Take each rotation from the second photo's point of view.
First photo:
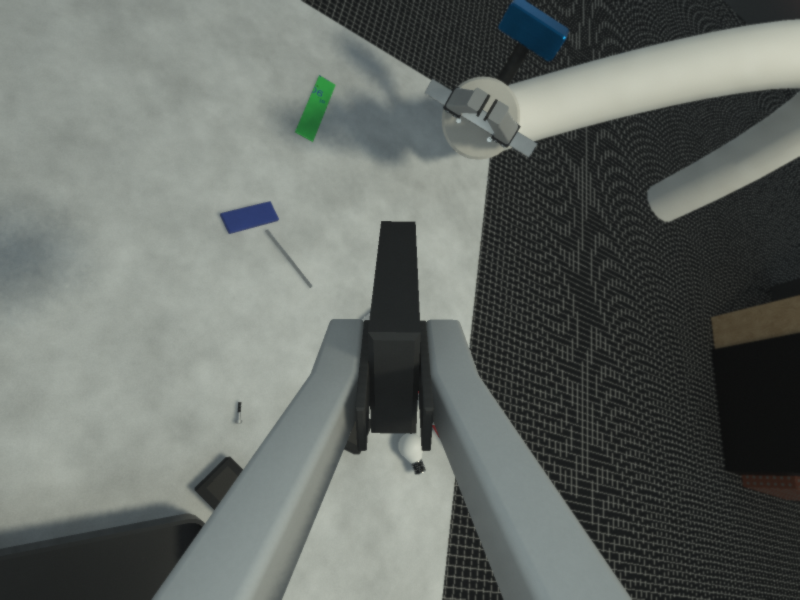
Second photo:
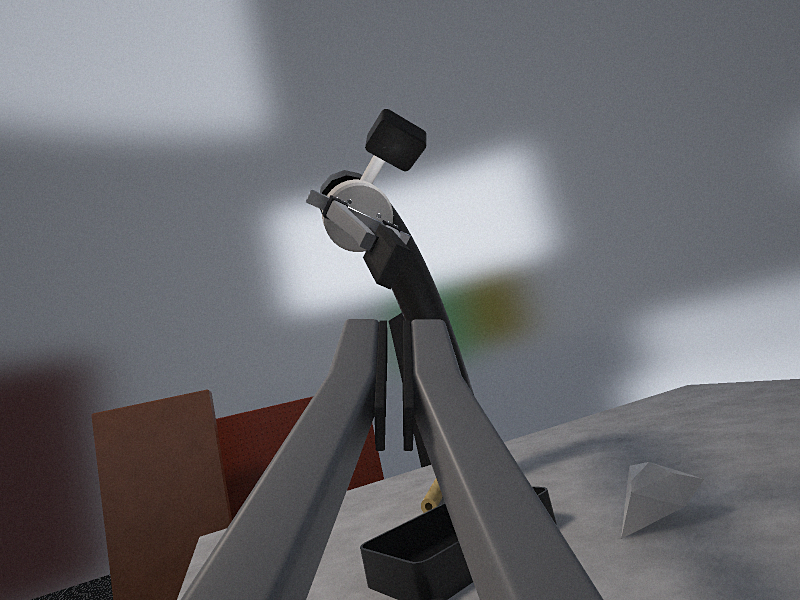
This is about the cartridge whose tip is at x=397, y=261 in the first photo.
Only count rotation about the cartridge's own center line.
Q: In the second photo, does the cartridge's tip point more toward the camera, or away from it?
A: toward
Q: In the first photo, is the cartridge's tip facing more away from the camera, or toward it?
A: away
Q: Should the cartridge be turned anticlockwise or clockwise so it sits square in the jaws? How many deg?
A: 0 degrees
